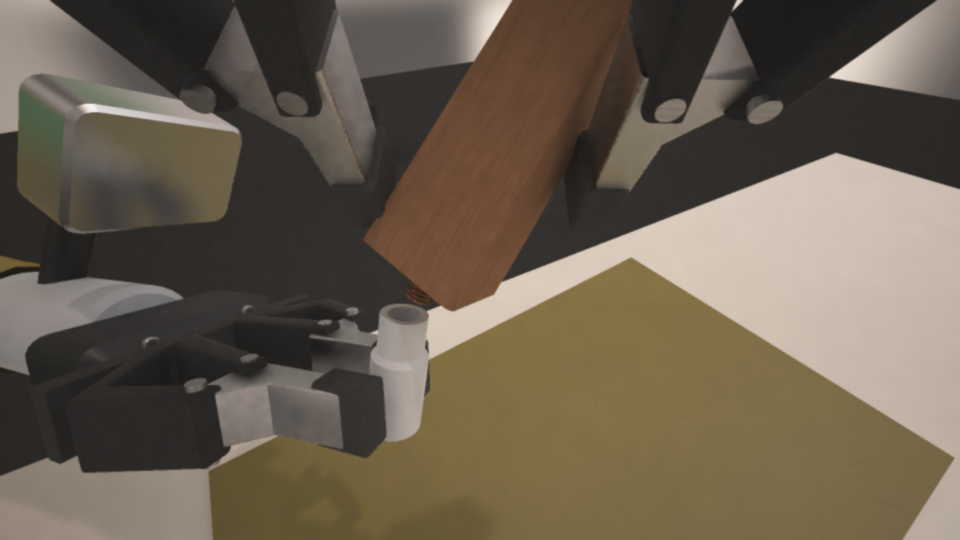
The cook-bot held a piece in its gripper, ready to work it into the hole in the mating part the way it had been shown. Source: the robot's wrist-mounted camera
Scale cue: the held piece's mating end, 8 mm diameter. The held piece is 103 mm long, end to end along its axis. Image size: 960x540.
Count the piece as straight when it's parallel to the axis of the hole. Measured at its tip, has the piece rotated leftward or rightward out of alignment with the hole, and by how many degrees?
Leftward, 22°
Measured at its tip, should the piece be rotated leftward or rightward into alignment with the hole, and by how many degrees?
Rightward, 22°
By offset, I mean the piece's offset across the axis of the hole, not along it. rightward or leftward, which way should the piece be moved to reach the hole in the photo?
leftward
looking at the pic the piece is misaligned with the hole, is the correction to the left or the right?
to the left
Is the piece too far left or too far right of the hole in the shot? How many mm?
Right, 2.9 mm
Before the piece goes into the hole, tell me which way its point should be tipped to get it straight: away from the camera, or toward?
Toward
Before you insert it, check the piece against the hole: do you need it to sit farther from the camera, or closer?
Closer
